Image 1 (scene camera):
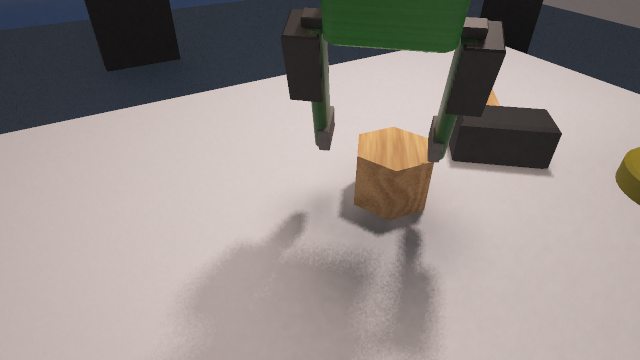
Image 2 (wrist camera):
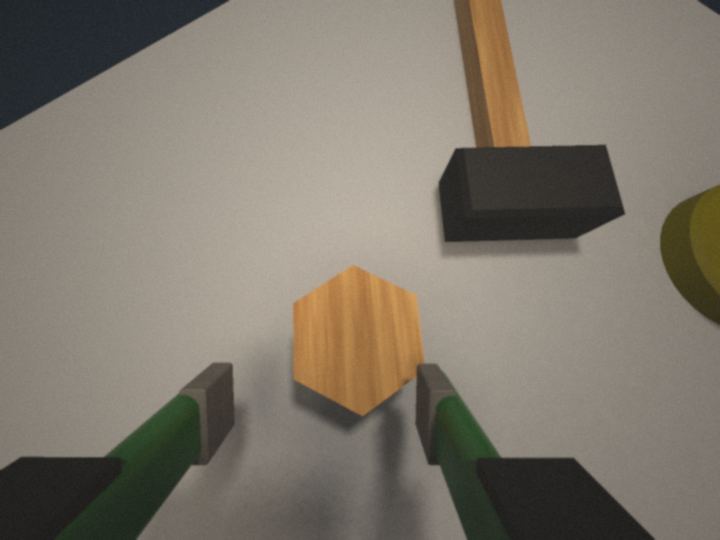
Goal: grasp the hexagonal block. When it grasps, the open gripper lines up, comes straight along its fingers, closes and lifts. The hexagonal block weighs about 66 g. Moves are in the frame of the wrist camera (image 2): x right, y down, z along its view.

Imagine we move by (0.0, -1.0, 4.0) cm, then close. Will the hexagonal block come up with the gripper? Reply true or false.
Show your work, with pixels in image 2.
Open fingertips: (270, 338) and (401, 338)
Their height above the table: 2.3 cm
Way in: a finger hits the hexagonal block at (411, 379).
Answer: false

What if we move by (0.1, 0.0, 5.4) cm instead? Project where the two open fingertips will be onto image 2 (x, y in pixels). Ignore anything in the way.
(280, 351) and (399, 352)

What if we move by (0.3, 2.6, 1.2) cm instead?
(254, 446) and (417, 447)

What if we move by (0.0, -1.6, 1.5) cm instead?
(250, 339) and (408, 340)
